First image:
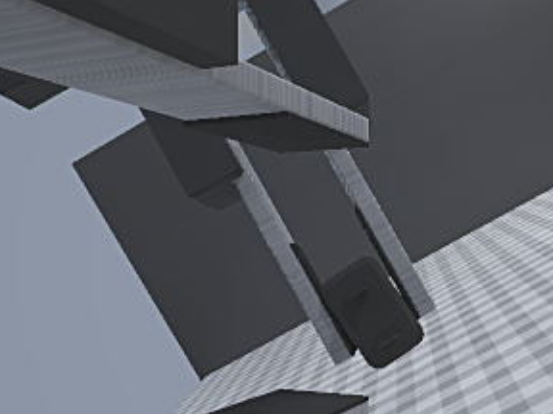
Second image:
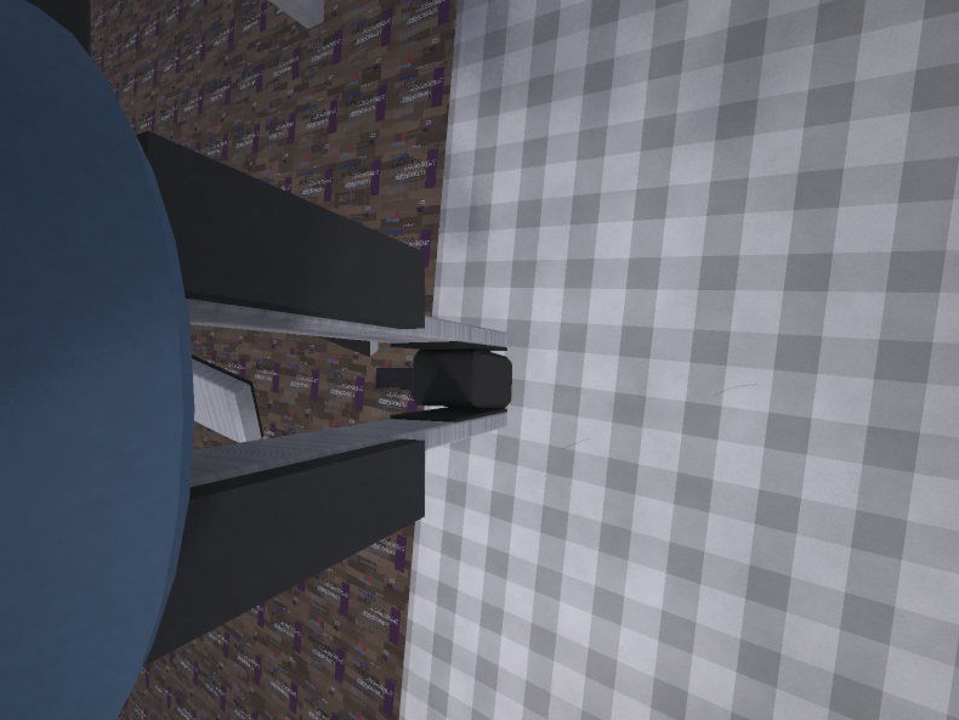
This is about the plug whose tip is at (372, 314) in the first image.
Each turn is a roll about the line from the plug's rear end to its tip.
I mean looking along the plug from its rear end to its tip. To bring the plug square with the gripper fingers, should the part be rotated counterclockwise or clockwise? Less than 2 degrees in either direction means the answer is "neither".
counterclockwise
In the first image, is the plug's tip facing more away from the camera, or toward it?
toward
